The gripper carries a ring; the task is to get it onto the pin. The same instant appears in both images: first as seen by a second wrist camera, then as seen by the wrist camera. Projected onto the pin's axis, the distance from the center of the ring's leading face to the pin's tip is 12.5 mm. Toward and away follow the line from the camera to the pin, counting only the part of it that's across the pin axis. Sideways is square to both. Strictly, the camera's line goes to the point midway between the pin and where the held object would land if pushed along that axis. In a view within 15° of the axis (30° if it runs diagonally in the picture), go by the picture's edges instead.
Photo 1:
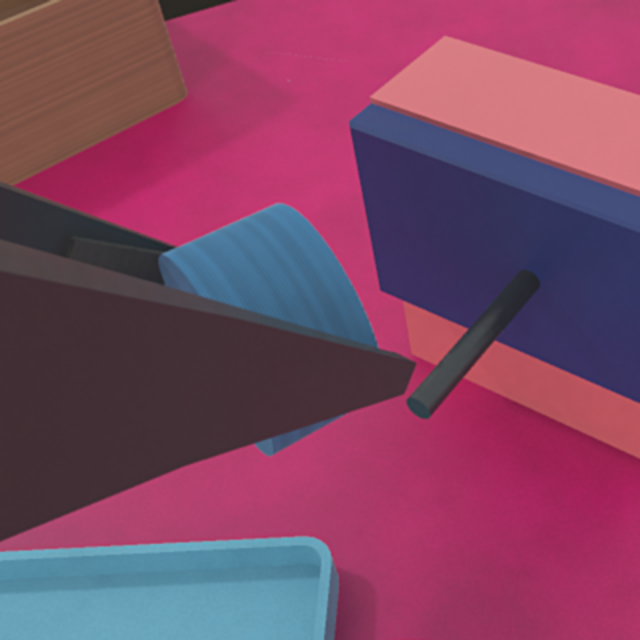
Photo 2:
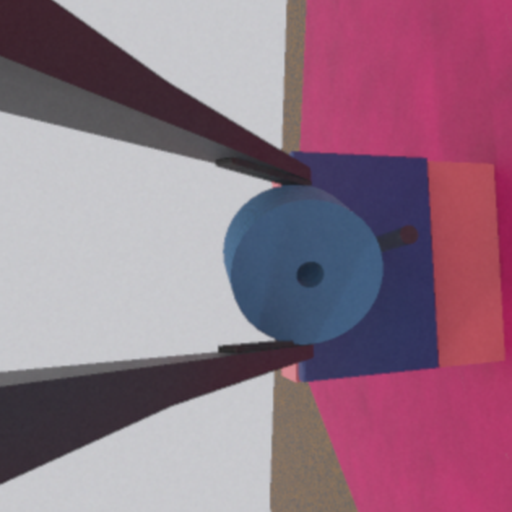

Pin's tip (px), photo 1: (418, 408)
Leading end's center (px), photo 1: (326, 302)
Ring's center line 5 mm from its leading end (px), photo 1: (301, 314)
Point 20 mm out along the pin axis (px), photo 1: (360, 475)
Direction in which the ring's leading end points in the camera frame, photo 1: [0.79, -0.46, 0.40]
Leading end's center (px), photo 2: (294, 251)
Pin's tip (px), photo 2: (409, 234)
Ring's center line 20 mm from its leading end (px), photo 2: (309, 272)
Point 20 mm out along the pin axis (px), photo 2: (433, 226)
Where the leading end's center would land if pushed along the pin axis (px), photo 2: (286, 255)
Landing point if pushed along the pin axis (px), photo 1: (369, 260)
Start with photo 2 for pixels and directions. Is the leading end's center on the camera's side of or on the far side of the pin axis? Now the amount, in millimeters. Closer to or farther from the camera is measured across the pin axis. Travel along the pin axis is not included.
Camera's side, 39.4 mm
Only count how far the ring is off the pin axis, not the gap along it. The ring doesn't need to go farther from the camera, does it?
Yes, it does.
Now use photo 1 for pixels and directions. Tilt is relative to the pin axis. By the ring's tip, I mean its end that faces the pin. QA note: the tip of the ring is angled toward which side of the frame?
Right
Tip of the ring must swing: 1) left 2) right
1
